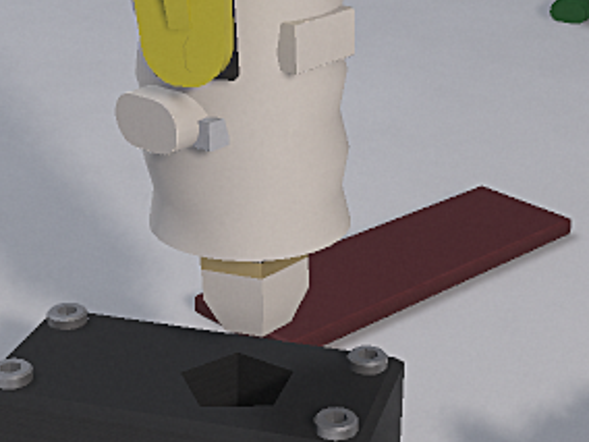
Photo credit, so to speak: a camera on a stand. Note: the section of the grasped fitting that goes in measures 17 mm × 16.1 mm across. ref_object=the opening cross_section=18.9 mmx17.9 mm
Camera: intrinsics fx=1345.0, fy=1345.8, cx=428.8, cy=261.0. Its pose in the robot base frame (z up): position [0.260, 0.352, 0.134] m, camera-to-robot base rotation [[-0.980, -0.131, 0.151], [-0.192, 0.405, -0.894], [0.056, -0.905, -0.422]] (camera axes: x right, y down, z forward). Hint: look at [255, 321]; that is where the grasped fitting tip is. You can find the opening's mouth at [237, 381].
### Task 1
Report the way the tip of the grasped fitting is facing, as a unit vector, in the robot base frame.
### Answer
[-0.05, -0.01, -1.00]
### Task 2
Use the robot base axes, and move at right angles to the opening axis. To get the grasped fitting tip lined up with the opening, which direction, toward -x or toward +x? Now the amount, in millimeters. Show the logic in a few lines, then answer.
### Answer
Move to the right ≈ -3.1 mm, along [-0.95, -0.31, 0.00]
Move further from the camera ≈ -0.1 mm, along [0.31, -0.95, 0.00]
x: -3.1 × -0.95 + -0.1 × 0.31 = 2.9 mm
Answer: 2.9 mm +x
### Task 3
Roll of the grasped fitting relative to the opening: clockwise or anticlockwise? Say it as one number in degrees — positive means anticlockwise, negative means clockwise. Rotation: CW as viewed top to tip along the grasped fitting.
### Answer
-26
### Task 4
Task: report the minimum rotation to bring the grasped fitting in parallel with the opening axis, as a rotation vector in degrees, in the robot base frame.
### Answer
[1, -3, 0]
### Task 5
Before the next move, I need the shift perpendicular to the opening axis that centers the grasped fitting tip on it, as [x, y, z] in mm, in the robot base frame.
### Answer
[2.9, 1.0, 0.0]
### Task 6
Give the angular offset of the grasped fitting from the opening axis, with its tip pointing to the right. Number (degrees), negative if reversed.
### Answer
3
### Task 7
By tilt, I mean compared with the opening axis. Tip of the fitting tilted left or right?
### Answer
Right
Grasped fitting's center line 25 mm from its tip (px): [247, 178]
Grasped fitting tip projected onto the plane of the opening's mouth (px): [255, 380]
